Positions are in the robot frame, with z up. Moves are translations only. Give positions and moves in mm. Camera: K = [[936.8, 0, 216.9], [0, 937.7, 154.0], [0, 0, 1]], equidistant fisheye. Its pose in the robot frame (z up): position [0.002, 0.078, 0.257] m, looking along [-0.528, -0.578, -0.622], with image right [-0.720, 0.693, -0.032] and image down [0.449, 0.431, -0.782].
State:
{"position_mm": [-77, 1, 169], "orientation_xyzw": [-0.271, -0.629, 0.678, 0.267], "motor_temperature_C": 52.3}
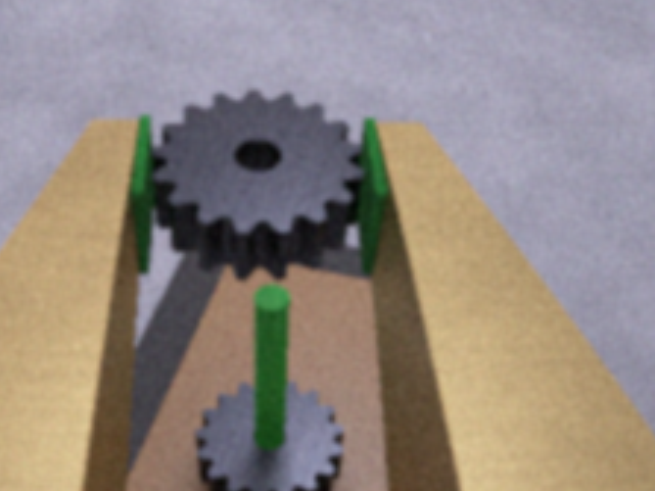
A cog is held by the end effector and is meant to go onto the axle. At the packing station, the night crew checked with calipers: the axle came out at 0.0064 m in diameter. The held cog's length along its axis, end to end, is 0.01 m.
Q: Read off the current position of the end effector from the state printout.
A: [-77, 1, 169]

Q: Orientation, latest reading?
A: [-0.271, -0.629, 0.678, 0.267]

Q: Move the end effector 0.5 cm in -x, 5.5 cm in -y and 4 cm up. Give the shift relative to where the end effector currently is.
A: [-5, -55, 40]

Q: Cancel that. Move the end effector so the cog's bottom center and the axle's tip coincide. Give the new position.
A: [-82, 0, 143]
